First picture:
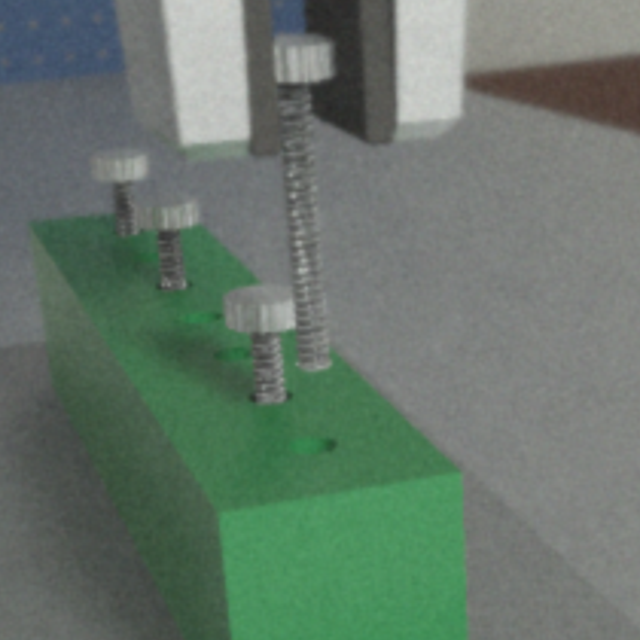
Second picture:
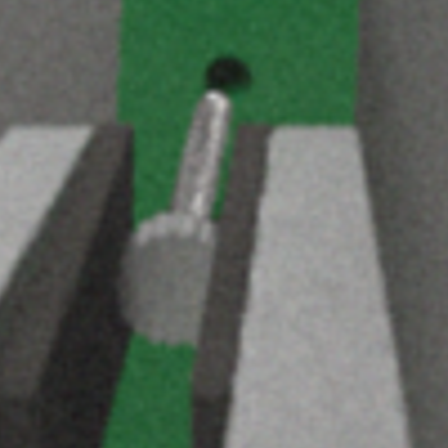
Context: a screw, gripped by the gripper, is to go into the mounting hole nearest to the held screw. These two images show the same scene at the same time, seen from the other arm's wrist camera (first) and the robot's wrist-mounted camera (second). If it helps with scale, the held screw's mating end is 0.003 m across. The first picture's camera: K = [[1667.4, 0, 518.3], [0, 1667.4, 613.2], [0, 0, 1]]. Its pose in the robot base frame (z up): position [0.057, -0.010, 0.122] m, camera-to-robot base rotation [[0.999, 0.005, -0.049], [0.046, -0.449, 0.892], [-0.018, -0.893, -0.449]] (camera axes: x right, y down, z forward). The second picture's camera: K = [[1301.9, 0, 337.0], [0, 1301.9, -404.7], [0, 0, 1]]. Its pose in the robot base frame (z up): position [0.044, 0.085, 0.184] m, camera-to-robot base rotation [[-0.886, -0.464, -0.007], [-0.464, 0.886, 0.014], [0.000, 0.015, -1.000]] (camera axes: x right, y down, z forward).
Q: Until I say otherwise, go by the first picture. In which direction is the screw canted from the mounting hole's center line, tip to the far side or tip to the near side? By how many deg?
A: 0.0 deg
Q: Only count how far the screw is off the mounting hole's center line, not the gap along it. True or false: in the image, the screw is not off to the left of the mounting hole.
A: True
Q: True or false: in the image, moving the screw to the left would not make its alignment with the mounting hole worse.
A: True
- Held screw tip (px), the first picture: [314, 366]
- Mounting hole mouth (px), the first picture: [313, 445]
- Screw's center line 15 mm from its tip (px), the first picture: [301, 193]
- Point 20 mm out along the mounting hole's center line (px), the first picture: [295, 221]
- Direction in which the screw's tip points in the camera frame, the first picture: [0.02, 0.89, 0.45]
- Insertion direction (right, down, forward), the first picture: [0.02, 0.89, 0.45]
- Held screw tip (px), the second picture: [213, 110]
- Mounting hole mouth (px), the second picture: [227, 80]
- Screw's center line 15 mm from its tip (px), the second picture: [193, 196]
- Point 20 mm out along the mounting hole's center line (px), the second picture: [204, 185]
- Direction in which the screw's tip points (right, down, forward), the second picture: [0.00, -0.02, 1.00]
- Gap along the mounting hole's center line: 7.4 mm
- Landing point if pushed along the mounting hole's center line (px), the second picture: [221, 76]
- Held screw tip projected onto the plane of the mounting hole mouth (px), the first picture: [320, 445]
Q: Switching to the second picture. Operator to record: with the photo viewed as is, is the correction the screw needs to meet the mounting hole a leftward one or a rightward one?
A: Rightward
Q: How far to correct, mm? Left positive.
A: -0.6 mm
